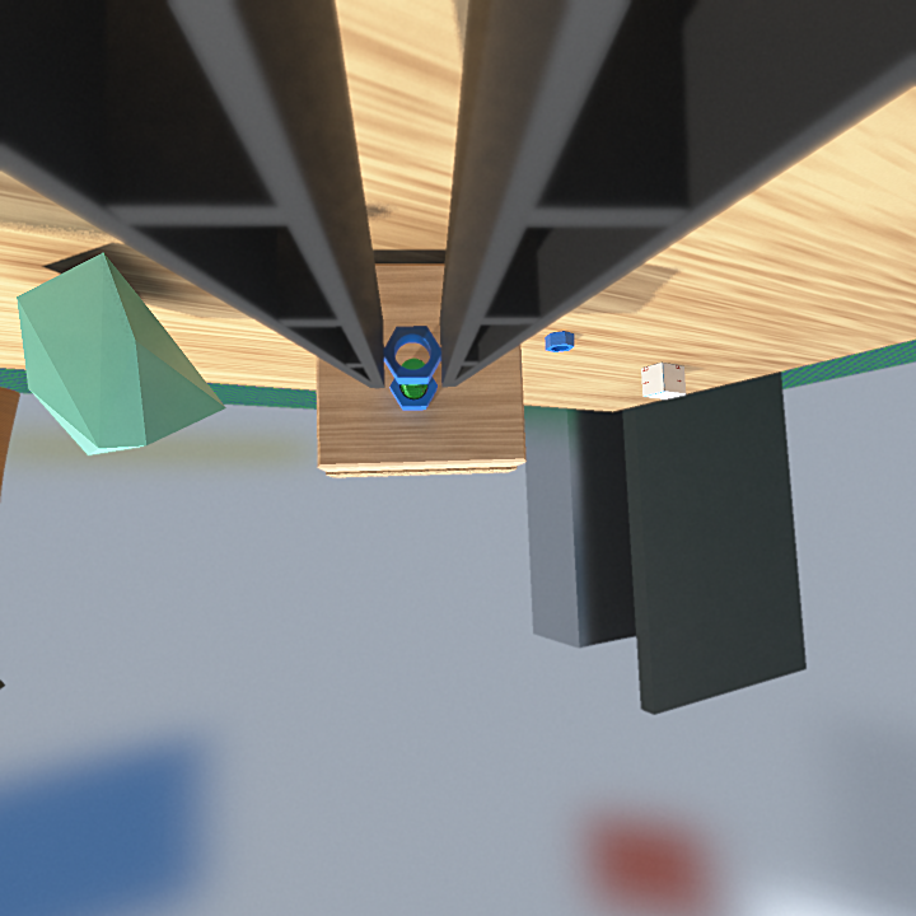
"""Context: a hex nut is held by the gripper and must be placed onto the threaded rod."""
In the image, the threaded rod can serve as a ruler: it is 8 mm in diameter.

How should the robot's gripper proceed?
It's lined up and straight, so push it straight on.
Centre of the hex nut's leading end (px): [412, 359]
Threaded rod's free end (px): [413, 371]
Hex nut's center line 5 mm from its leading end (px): [412, 353]
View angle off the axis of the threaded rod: 14 degrees
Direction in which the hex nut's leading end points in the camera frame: [-0.07, 0.08, 0.99]

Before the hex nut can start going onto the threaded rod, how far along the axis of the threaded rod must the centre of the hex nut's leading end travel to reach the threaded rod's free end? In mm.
Hard to tell from nearly end-on: roughly 8 to 24 mm. A look from the side would settle it.
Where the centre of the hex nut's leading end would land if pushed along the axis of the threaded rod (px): [412, 371]
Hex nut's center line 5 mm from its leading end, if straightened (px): [412, 353]
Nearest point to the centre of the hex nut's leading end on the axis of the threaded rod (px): [413, 360]
